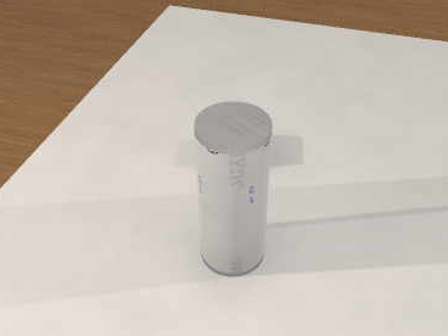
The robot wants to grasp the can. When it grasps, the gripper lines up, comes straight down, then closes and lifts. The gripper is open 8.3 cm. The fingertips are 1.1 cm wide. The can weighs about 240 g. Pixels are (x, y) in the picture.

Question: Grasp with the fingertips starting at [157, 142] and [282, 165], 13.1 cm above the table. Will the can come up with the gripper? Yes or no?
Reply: No
